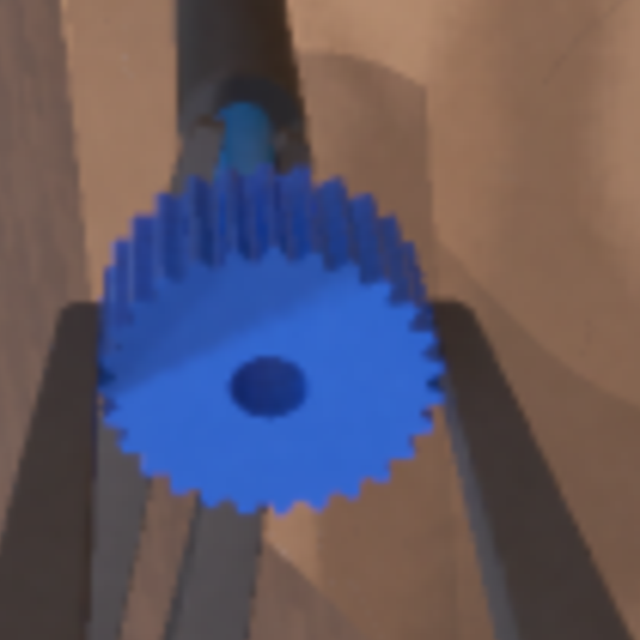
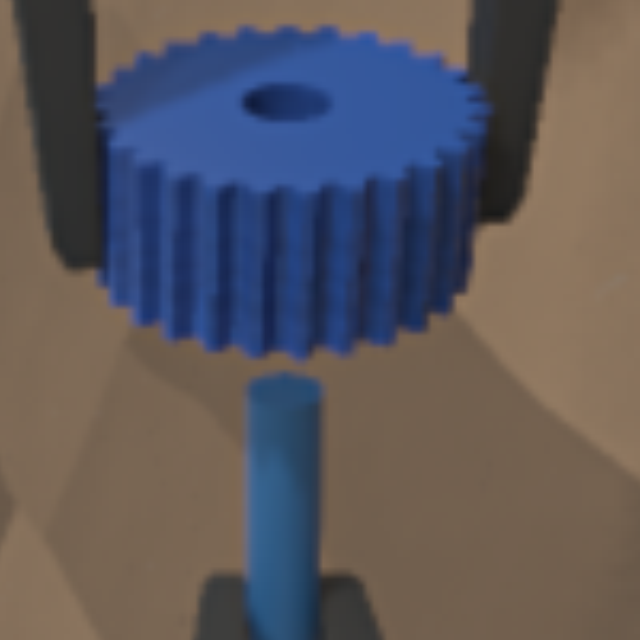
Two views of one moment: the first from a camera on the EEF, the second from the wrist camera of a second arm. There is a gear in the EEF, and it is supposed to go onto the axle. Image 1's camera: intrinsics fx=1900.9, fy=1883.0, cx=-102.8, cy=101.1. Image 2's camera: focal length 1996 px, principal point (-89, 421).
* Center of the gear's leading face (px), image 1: (260, 295)
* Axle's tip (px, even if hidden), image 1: (255, 259)
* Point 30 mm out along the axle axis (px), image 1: (274, 457)
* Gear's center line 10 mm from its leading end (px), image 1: (267, 371)
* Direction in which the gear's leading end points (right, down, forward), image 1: [0.11, -0.50, 0.86]
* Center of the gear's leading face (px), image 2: (280, 261)
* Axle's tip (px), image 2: (284, 390)
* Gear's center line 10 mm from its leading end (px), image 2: (285, 130)
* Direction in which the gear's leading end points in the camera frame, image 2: [0.07, 0.83, 0.56]
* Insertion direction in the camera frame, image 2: [0.08, 0.88, 0.47]
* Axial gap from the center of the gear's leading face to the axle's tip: 9 mm
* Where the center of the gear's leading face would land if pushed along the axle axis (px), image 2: (279, 380)
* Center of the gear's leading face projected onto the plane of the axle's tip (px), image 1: (255, 242)
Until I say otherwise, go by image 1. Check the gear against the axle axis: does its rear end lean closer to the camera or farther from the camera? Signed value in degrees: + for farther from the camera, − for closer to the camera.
6
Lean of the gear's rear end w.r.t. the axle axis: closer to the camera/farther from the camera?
Farther
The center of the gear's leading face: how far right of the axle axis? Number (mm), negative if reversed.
0
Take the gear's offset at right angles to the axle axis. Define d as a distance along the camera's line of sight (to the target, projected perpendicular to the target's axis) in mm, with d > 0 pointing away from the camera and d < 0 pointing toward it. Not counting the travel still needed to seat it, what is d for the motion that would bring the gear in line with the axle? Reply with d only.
2
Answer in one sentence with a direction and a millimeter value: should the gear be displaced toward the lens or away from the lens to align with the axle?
It should be displaced 2 mm away from the lens.
